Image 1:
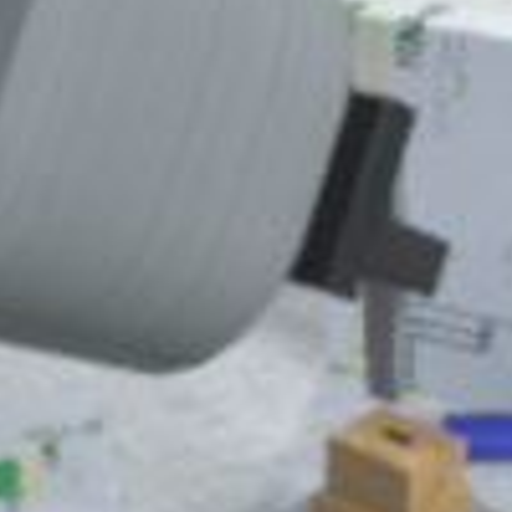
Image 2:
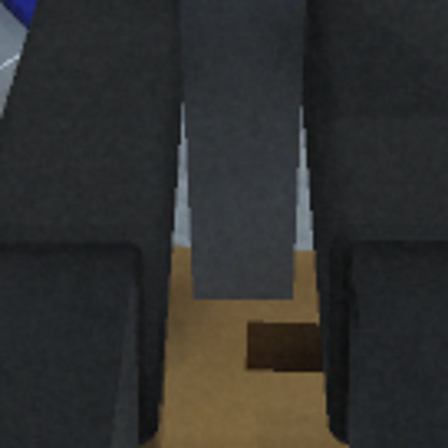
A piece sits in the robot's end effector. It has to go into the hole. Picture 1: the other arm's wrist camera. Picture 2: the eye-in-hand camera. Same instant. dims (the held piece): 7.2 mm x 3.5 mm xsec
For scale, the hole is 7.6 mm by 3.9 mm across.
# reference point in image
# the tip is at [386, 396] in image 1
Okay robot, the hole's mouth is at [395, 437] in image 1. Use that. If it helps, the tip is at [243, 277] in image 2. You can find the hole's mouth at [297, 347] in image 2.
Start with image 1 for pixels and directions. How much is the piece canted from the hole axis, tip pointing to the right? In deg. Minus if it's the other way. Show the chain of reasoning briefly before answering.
Tip at [386, 396]
20 mm back along its center line: [385, 299]
If it were straight, that would be at [389, 300]
The difference has a component of 4.2 px to the left
At about 5.51 px/mm, that's 4.2 / 5.51 = 0.8 mm
Its tail end leans asin(0.8 / 20) = 2° that way, so its tip points to the right
=> 2

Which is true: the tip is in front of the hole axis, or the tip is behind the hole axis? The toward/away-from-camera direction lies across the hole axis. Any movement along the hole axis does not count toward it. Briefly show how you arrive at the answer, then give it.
Image 1: tip at [386, 396], hole at [395, 437]
Image 2: tip at [243, 277], hole at [297, 347]
Let g be the gap along the axis, d the offset away from image 1's camera, and s the offset to the right in image 1
s ≈ -2.0 mm
In image 1 it looks 7.5 mm out along the axis: 0.86 g + 0.51 d = 7.5
In image 2 it looks -4.6 mm across the axis (right is positive): -0.72 d + 0.69 s = -4.6
Solving: g = 6.1 mm, d = 4.5 mm
=> behind

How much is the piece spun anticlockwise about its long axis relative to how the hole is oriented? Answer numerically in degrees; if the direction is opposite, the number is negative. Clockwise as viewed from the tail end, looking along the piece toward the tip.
1

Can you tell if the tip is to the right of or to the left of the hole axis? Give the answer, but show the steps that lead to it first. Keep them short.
Tip at [386, 396], hole at [395, 437]
Gap along the axis ≈ 6.1 mm
Pushed straight in, it lands at [385, 424]
Its miss has a component of 10.7 px to the left
Scale that way ≈ 5.31 px/mm
Offset = 10.7 / 5.31 = 2.0 mm
=> left
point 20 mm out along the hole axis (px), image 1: [399, 341]
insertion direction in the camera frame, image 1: [-0.01, 0.86, 0.51]
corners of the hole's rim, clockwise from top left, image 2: [246, 321], [347, 324], [349, 373], [246, 370]
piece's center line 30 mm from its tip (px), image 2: [242, 34]
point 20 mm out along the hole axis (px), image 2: [317, 207]
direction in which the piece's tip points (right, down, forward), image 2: [-0.01, 0.69, 0.72]
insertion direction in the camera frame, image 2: [-0.05, 0.70, 0.72]
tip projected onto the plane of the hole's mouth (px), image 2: [239, 317]
